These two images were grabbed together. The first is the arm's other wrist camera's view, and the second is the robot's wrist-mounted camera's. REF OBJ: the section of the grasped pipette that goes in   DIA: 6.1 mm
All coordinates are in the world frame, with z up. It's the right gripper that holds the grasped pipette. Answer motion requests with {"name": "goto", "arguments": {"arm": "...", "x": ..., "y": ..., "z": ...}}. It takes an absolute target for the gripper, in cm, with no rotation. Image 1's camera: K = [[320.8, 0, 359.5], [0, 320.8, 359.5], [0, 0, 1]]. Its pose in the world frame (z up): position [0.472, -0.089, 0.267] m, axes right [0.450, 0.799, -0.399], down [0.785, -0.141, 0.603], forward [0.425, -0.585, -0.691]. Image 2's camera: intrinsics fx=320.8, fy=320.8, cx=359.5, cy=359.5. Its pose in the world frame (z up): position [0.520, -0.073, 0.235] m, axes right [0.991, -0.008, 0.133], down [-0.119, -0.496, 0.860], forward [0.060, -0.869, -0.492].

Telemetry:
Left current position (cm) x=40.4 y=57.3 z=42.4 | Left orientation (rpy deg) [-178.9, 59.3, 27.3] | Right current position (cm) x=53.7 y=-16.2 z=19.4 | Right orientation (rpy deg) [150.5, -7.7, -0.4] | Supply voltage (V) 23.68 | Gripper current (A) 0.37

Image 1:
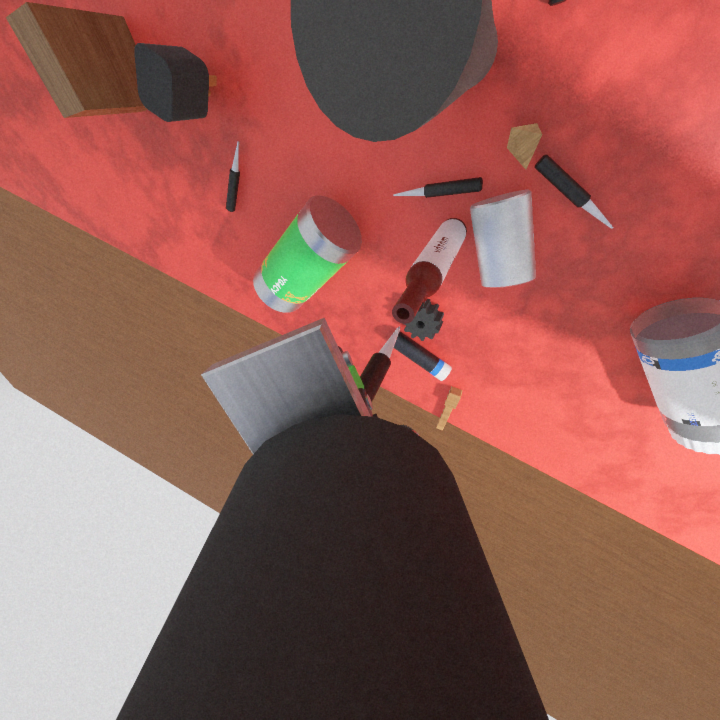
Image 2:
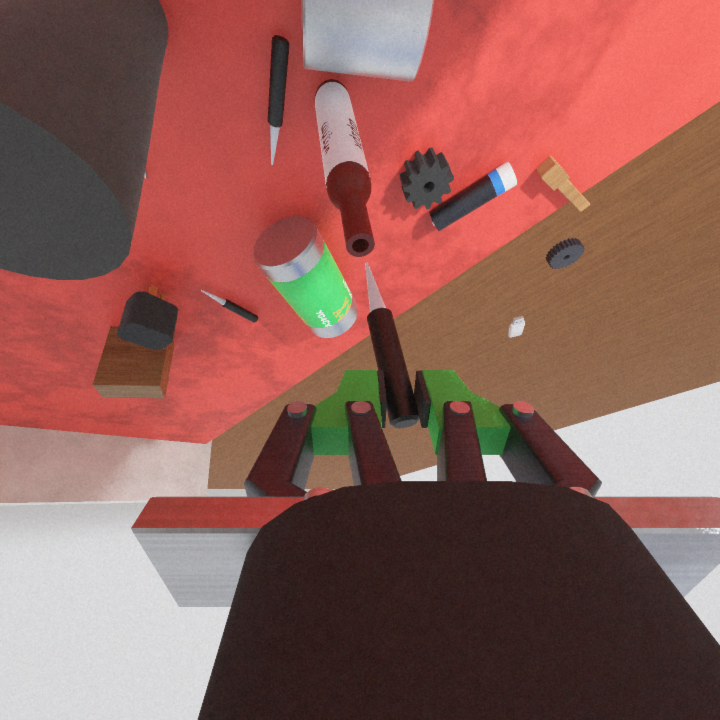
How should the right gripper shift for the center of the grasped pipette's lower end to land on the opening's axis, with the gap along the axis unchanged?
{"name": "goto", "arguments": {"arm": "right", "x": 53.6, "y": -16.4, "z": 19.4}}

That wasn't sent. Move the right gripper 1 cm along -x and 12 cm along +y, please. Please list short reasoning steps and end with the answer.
Now at x=53.7 y=-16.2 z=19.4
Move by x=-1.0 y=12.0 z=0.0
x: 53.7 - 1.0 = 52.7
y: -16.2 + 12.0 = -4.2
z: 19.4 + 0.0 = 19.4
=> {"name": "goto", "arguments": {"arm": "right", "x": 52.7, "y": -4.2, "z": 19.4}}
